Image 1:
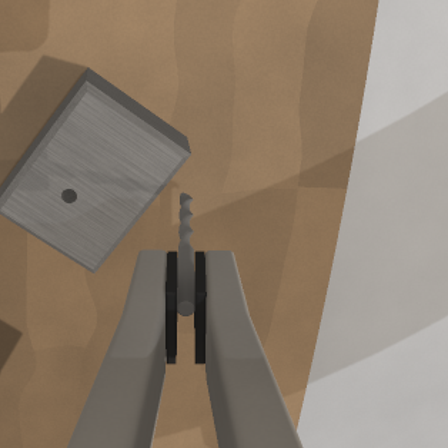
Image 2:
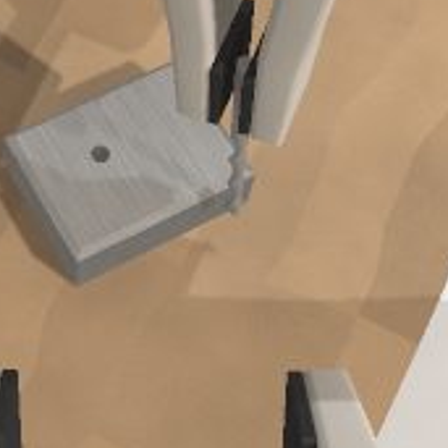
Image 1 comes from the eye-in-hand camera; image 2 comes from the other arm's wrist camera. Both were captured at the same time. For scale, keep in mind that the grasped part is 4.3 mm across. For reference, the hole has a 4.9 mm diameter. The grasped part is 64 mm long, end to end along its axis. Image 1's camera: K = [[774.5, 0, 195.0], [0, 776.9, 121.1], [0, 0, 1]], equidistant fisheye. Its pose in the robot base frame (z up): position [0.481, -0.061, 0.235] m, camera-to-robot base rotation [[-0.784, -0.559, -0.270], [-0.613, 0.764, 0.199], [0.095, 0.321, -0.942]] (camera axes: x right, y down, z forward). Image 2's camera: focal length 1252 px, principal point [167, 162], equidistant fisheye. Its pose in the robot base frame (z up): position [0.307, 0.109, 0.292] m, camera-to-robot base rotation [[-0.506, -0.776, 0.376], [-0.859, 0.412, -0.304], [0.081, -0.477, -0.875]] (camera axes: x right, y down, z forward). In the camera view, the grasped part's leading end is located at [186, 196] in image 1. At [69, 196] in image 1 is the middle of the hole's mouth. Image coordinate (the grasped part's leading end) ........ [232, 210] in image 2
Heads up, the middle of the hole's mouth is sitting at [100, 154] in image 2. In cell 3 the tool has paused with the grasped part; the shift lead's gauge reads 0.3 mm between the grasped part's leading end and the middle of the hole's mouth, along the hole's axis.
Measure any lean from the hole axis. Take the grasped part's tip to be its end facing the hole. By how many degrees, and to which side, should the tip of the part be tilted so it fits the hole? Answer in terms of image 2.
4.9° to the left

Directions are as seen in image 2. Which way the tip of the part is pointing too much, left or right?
It points too much to the right.
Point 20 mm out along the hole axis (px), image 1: [65, 225]
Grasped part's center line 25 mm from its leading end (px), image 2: [237, 159]
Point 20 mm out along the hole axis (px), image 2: [103, 113]
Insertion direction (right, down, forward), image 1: [-0.09, -0.32, 0.94]

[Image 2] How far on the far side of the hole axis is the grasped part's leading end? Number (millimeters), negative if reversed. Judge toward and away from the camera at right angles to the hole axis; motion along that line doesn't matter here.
-9.4

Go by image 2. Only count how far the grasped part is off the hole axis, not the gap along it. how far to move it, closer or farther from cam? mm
farther, 9.4 mm

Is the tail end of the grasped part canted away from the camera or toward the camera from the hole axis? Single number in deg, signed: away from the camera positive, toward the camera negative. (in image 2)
0.9

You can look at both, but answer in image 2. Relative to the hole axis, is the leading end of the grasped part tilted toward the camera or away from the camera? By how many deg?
0.9° toward
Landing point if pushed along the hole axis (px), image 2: [232, 210]
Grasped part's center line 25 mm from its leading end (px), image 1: [186, 234]
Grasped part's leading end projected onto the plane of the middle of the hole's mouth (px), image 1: [186, 196]

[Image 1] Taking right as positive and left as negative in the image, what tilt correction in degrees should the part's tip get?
-4.9°

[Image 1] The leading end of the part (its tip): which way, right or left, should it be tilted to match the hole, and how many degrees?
Left, 4.9°

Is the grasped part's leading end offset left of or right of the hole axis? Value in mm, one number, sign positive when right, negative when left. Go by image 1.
36.0

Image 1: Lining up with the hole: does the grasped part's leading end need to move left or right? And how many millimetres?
36.0 mm left
